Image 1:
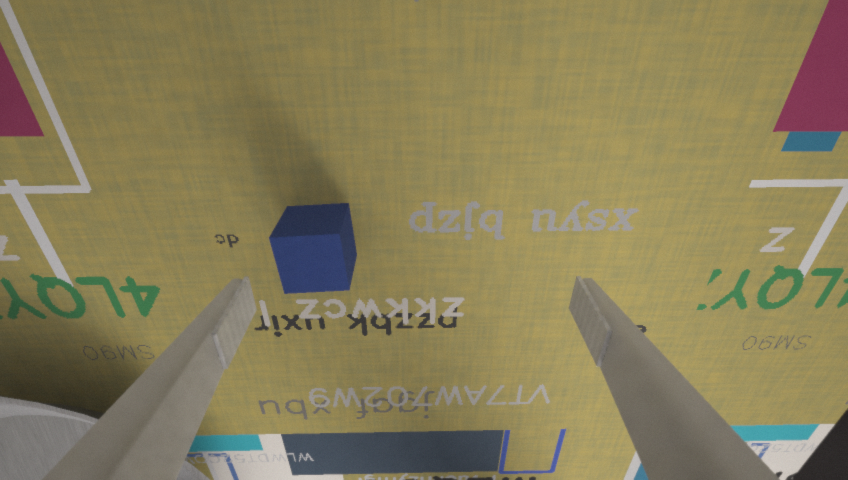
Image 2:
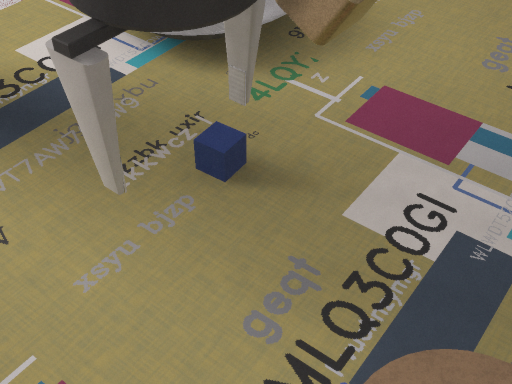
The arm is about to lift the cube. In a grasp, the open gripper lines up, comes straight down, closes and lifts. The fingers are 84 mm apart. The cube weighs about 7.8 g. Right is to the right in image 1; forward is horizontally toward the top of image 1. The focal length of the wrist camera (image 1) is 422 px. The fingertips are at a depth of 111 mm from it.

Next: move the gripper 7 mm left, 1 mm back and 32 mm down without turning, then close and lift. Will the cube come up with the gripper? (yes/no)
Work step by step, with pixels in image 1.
Open fingertips: (265, 234) and (520, 234)
Their height above the table: 6 mm
Way in: clear.
The fingers overlap it by 15 mm from their tips.
Width at the pads: 19 mm
Once gripped, the pads press on it head-on.
Weight: about 7.8 g
Center of mass: (317, 247), 2 mm horizontally from the middle of where it's gripped
The pads can hold that.
Answer: yes
